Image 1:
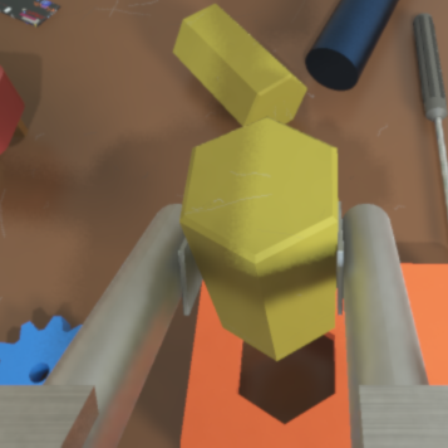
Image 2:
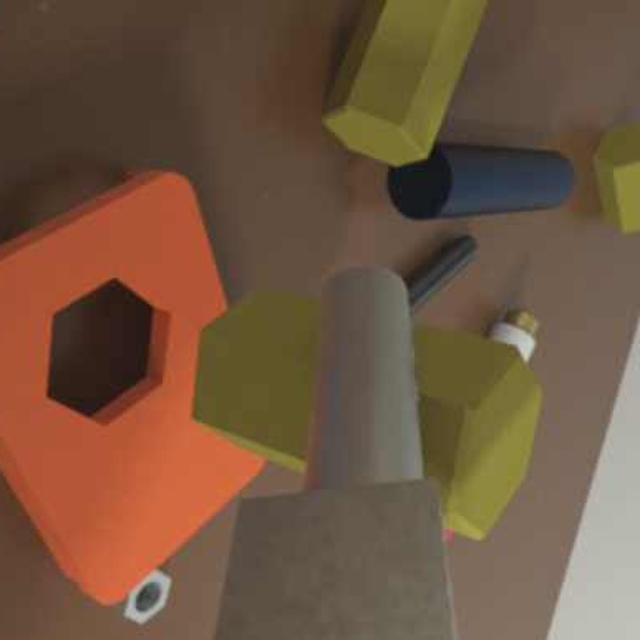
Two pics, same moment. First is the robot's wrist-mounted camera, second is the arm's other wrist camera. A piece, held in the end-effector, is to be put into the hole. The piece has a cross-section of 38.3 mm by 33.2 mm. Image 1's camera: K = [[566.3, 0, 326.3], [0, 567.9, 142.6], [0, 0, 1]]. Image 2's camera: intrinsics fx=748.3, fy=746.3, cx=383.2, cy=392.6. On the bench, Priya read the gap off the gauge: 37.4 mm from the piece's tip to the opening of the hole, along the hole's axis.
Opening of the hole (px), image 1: [287, 363]
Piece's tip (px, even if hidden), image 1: [280, 298]
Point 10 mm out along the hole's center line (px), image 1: [286, 354]
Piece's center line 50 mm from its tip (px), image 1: [267, 214]
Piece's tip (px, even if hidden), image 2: [245, 367]
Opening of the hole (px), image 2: [112, 352]
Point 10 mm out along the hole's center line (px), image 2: [138, 362]
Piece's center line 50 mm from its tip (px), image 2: [434, 426]
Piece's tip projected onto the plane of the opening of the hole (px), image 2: [139, 328]
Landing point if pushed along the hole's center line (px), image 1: [284, 336]

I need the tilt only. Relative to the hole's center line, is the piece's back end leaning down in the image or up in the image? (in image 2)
Up

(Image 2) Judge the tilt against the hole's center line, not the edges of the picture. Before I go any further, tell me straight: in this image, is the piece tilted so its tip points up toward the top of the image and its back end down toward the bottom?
No

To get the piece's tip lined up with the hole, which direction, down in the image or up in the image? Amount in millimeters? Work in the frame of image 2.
Down, 7.8 mm

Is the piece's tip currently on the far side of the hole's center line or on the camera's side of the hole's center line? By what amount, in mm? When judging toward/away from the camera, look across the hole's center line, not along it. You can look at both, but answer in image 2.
Far side, 5.1 mm

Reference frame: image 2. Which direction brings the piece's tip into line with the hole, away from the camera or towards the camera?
Towards
